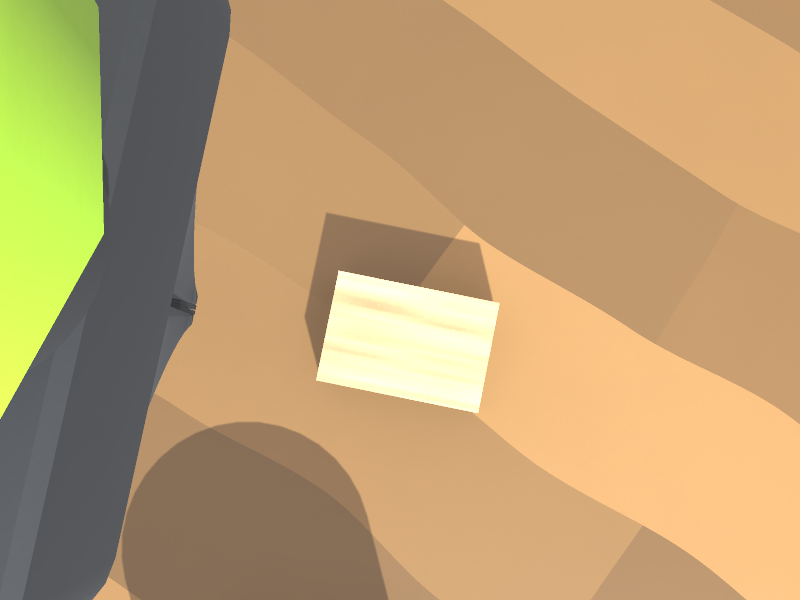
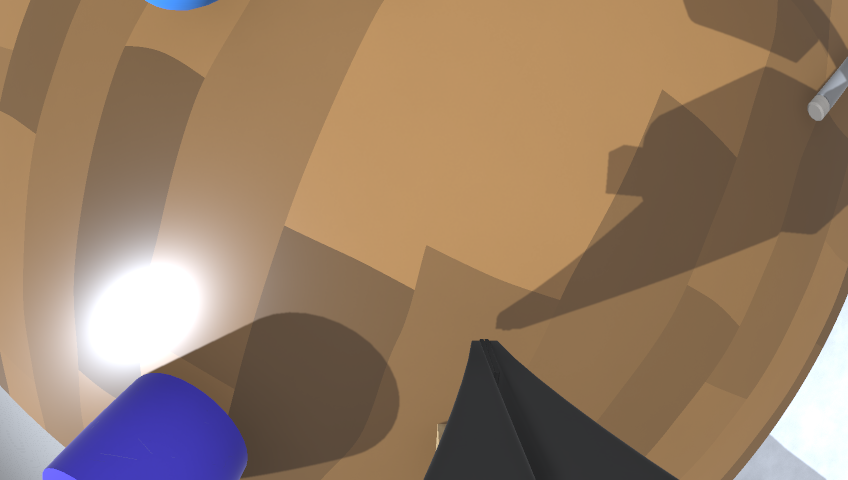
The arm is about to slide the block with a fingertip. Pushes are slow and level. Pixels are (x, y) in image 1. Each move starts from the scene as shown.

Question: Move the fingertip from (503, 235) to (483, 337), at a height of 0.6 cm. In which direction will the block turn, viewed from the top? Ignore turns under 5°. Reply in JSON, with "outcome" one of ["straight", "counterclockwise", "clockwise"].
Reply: {"outcome": "clockwise"}

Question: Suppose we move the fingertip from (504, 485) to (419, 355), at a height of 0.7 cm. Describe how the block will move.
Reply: It slides, and turns counterclockwise by about 20° (seen from above).

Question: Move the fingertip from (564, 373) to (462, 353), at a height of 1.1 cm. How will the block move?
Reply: It slides along with almost no turn.

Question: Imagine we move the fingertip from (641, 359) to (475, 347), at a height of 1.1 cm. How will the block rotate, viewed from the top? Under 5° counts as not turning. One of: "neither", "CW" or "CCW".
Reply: neither

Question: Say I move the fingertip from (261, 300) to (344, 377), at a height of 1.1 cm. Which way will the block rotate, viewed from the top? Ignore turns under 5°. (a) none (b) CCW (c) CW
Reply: b

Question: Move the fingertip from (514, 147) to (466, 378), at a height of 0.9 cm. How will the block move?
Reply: It slides, and turns clockwise by about 45° (seen from above).

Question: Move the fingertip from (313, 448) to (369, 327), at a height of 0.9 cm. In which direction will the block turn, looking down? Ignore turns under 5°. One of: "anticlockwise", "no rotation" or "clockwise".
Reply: clockwise

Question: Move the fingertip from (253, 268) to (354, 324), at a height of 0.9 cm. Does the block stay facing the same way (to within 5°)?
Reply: Yes.

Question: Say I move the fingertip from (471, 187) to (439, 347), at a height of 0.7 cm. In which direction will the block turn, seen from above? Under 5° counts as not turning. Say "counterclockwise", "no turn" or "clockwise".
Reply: clockwise

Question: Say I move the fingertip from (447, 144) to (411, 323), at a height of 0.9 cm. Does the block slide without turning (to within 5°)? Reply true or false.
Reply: true

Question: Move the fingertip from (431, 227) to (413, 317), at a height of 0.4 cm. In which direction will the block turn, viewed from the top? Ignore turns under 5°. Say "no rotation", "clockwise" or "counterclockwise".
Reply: no rotation

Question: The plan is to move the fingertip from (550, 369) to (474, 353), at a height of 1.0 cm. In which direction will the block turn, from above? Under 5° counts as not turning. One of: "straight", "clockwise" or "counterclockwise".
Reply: straight

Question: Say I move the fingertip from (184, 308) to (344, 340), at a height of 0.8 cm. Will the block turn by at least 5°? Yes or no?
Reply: No
